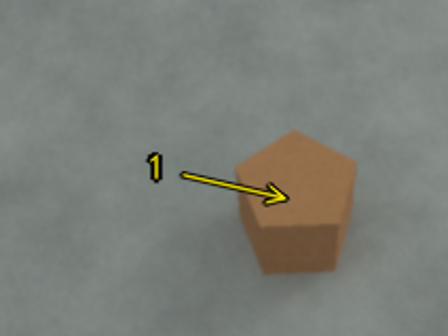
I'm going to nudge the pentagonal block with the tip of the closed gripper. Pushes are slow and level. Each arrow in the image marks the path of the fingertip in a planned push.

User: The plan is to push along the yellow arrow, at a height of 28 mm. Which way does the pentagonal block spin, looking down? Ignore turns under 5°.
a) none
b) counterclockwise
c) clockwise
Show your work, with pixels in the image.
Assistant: The push goes from (183, 174) to (284, 198).
In the image, it goes mostly right.
The center of mass is at (296, 206). Projected to the push's height, it's at (296, 197).
The push's line passes through the center of mass.
Pushing right, through the center of mass, slides it with almost no turn.
Answer: a
